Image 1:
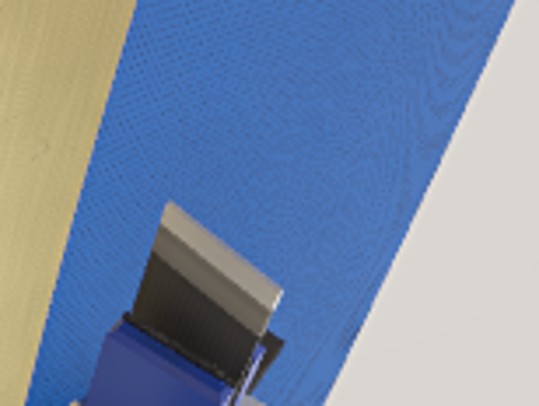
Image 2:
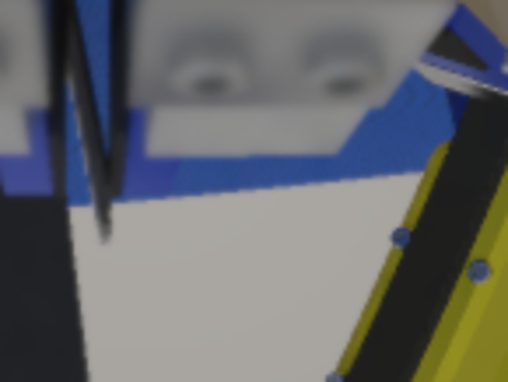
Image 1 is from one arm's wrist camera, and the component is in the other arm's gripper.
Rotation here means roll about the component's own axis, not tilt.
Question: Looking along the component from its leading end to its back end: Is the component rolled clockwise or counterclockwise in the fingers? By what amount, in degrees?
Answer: clockwise, 11°

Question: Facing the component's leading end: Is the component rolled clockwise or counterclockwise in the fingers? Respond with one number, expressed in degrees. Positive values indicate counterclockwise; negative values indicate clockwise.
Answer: -11

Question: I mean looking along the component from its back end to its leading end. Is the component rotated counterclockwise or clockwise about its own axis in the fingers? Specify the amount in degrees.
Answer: counterclockwise, 11°

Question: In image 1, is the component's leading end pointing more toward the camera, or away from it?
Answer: toward
